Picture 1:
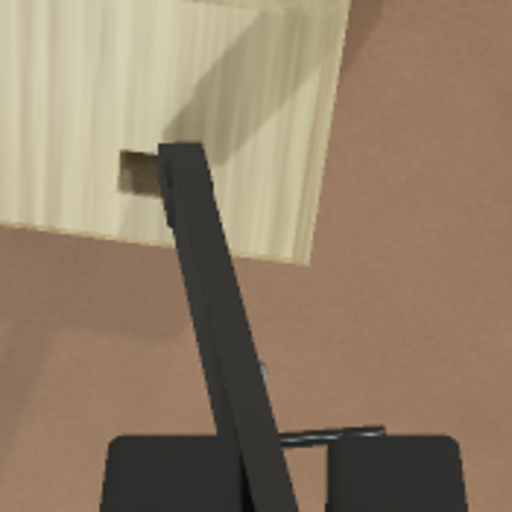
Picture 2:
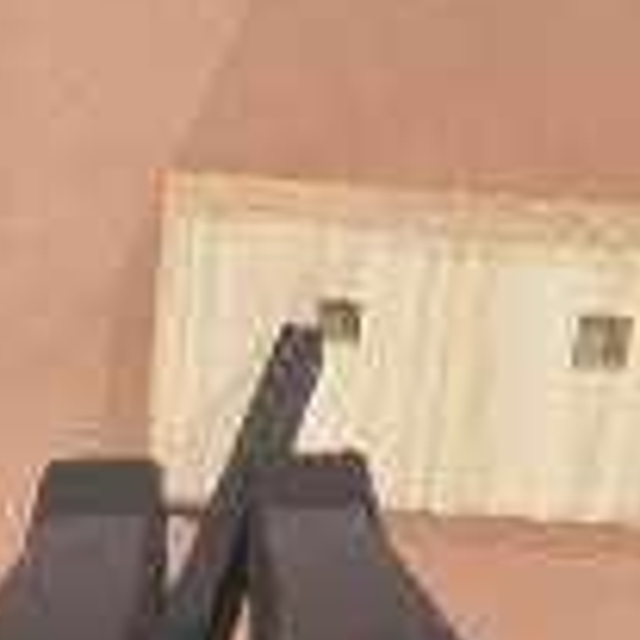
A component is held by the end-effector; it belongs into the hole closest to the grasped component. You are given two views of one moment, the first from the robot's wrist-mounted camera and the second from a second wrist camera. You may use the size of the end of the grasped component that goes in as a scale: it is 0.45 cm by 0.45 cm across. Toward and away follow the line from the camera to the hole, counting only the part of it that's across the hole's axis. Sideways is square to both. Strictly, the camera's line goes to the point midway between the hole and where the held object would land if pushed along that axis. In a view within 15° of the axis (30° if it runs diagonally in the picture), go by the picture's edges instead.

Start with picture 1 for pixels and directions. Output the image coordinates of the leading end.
(179, 161)
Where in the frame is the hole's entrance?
(142, 174)
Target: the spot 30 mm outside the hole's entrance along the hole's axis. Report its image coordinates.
(104, 350)
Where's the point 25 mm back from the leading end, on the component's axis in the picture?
(211, 290)
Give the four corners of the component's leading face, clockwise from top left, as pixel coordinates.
(157, 142), (201, 140), (201, 180), (158, 182)
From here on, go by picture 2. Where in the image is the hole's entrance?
(339, 323)
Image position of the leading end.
(302, 345)
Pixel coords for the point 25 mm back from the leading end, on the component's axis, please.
(274, 424)
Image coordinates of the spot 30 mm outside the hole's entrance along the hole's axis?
(378, 399)
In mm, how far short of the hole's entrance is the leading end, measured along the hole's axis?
0.8 mm
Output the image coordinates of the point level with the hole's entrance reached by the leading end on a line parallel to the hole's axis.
(302, 343)
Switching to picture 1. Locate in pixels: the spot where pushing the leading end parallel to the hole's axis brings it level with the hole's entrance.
(180, 157)
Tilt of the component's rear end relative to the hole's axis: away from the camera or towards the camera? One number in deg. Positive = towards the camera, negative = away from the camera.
6
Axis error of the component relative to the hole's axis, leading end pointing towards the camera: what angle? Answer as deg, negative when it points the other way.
-6
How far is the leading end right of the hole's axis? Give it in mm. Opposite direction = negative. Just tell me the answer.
3.5
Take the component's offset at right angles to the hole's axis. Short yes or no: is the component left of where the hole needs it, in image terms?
No
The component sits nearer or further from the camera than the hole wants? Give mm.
Nearer, 2.9 mm.
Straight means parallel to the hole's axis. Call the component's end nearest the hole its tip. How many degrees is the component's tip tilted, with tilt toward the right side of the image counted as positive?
-11°
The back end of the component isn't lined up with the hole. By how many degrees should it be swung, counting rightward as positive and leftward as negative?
-11°
